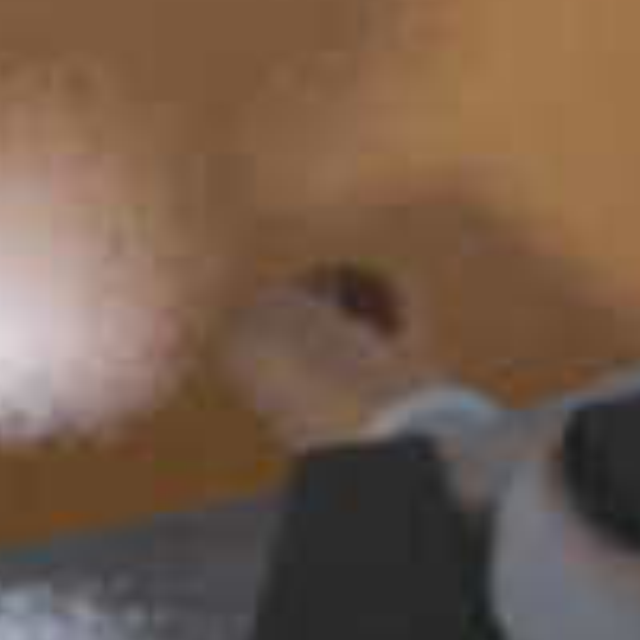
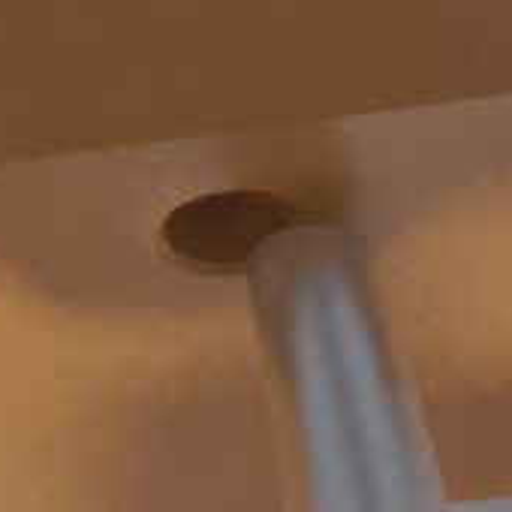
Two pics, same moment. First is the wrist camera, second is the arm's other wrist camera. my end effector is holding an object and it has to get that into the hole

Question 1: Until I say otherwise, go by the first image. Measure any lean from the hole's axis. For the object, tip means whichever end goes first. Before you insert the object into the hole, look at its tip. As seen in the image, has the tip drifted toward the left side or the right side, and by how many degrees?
The left side, 3.1 degrees
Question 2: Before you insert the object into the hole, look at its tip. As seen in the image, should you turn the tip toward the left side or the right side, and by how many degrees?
The right side, 3.1 degrees
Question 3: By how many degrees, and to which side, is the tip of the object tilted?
3.1° to the left
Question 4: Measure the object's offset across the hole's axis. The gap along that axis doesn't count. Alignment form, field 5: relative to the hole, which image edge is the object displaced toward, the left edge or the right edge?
Left edge
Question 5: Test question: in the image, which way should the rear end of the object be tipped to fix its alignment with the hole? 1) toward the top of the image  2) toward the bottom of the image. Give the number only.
1
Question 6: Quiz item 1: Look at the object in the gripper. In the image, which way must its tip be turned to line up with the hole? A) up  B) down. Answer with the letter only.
B
